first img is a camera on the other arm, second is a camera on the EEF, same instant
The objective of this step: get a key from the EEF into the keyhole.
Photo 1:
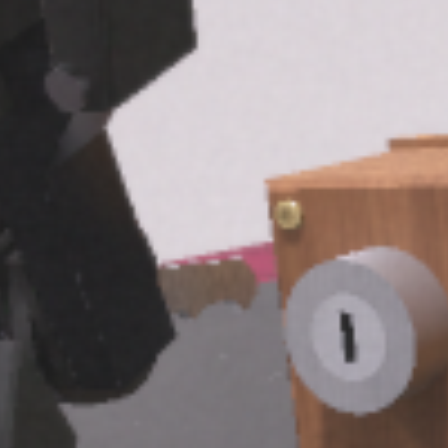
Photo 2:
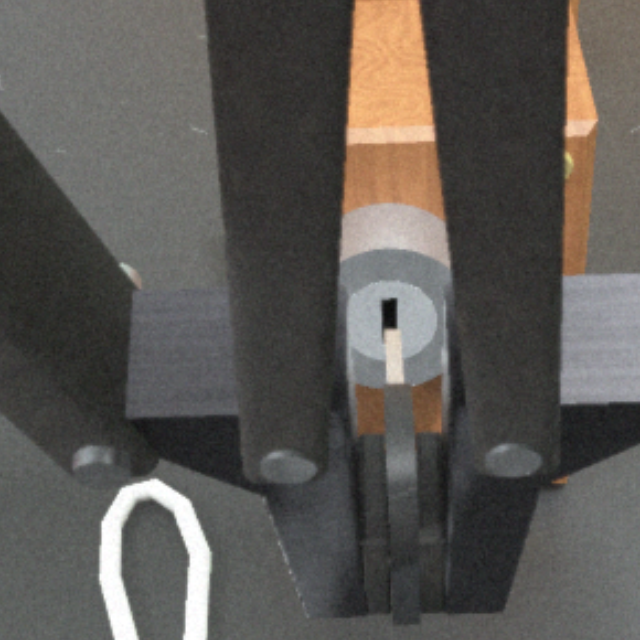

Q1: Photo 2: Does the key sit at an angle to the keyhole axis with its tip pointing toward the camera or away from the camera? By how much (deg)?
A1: 6° away
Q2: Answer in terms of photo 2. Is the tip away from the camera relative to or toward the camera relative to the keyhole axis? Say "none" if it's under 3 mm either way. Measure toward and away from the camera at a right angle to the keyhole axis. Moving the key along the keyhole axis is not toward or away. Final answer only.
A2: toward
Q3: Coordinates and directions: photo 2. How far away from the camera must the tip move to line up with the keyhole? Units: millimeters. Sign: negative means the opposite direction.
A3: 12
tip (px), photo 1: (252, 284)
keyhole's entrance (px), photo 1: (348, 337)
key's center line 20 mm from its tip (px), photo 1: (159, 296)
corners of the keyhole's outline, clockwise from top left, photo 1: (339, 312), (351, 312), (357, 363), (345, 362)
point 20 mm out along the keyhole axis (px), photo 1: (270, 367)
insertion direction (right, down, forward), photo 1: [0.46, -0.31, 0.83]
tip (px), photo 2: (392, 344)
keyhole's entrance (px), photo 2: (389, 321)
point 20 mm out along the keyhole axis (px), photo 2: (391, 411)
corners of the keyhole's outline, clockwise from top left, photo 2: (380, 298), (396, 298), (398, 344), (382, 344)
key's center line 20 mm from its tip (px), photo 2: (397, 434)
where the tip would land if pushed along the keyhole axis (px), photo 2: (390, 245)
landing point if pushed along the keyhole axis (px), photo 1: (341, 256)
